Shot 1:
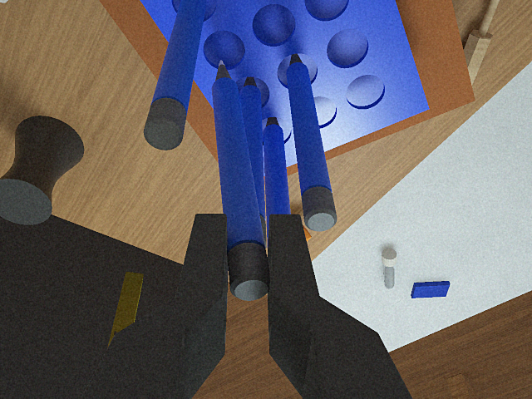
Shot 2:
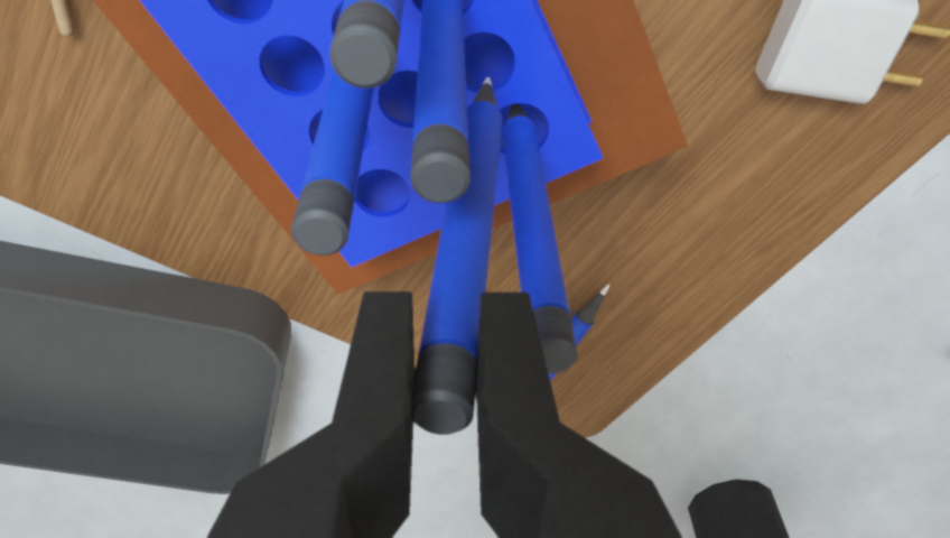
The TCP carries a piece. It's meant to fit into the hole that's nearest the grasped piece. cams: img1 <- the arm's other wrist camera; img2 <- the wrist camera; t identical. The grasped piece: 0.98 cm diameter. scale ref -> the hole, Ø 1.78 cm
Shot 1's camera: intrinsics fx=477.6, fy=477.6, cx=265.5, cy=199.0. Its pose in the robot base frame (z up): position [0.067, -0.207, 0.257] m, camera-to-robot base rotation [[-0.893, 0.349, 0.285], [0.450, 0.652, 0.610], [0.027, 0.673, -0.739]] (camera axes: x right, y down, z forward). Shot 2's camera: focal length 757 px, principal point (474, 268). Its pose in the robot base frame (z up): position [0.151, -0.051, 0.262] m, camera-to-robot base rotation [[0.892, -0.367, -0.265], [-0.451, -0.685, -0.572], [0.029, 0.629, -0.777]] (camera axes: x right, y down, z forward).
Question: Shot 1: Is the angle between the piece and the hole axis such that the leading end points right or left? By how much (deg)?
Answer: 6 deg left
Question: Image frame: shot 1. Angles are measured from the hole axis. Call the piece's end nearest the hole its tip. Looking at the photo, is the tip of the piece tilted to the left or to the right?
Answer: To the left.
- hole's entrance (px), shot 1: (224, 51)
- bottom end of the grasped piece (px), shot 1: (221, 61)
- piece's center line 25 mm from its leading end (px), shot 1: (225, 92)
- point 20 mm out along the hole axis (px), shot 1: (222, 73)
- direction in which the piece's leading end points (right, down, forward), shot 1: [-0.13, -0.67, 0.73]
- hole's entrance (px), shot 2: (483, 63)
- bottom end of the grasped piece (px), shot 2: (488, 78)
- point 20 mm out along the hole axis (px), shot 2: (486, 96)
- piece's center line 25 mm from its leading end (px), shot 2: (481, 123)
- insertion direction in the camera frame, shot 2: [-0.03, -0.63, 0.78]
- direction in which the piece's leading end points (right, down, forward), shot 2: [0.07, -0.63, 0.78]
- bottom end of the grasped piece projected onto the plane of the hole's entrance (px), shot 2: (486, 63)
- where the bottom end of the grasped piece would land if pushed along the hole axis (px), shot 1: (222, 50)
